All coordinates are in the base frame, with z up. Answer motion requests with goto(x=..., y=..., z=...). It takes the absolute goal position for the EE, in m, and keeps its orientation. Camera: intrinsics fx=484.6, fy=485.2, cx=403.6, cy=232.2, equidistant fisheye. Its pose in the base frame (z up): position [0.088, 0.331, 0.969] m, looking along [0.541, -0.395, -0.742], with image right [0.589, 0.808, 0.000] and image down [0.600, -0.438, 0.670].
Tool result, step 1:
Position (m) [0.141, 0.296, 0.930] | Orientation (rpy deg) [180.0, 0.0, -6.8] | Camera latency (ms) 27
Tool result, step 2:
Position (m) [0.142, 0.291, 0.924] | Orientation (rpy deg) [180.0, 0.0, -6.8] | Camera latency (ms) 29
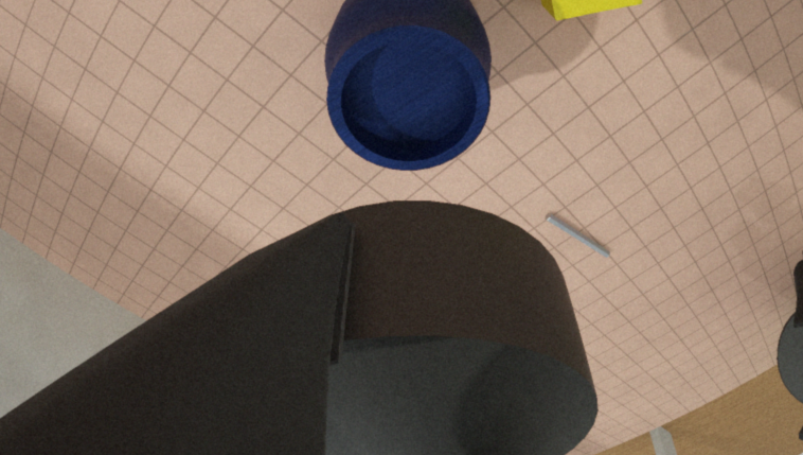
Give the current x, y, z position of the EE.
[0.142, 0.291, 0.924]
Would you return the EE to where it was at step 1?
goto(x=0.141, y=0.296, z=0.930)
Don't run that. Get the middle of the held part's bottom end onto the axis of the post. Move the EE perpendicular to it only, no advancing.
goto(x=0.142, y=0.291, z=0.924)
